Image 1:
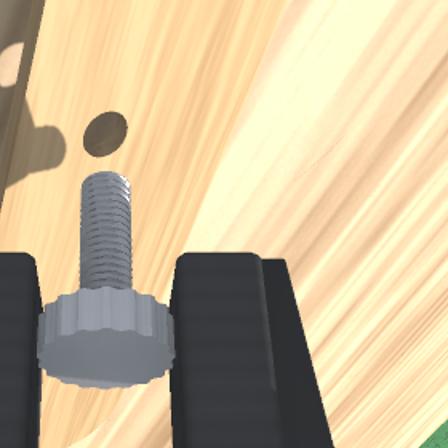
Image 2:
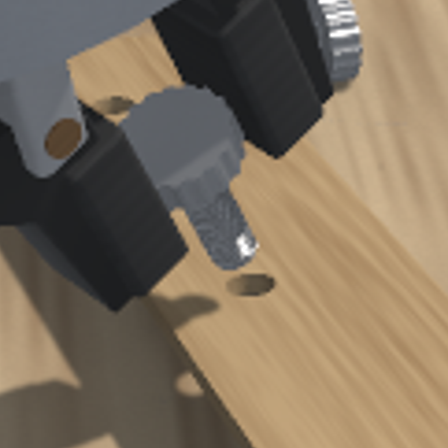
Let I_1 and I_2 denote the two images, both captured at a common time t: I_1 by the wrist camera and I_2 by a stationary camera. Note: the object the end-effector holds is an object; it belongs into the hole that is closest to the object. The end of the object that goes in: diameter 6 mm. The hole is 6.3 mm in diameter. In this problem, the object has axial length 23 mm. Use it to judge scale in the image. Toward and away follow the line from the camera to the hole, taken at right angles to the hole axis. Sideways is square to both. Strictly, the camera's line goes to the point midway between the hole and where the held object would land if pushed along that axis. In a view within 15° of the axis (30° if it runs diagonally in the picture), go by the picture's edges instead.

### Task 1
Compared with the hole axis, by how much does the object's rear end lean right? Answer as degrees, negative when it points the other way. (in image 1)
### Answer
-30.0
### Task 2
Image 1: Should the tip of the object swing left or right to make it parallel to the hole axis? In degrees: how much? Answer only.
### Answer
30.0° left
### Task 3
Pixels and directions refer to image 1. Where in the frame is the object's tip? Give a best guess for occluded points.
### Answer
[105, 186]
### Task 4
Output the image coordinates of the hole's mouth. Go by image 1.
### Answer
[105, 134]
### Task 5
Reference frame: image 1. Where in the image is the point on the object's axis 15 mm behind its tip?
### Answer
[105, 294]
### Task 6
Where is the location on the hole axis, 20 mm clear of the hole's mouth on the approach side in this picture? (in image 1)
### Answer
[191, 228]
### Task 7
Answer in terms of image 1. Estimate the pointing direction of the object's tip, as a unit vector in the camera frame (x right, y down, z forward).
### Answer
[0.00, -0.88, 0.47]
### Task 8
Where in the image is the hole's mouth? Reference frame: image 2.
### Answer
[250, 284]
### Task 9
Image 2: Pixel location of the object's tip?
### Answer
[234, 250]
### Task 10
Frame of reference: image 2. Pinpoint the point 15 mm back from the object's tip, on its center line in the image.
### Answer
[195, 177]
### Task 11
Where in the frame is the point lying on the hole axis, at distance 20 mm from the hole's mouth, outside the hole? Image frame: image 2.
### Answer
[238, 134]
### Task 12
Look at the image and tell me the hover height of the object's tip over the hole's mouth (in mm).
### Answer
6.7
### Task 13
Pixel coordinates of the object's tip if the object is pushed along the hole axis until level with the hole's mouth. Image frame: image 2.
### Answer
[238, 300]
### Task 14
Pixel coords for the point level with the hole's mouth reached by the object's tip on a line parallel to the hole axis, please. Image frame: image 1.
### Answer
[81, 157]
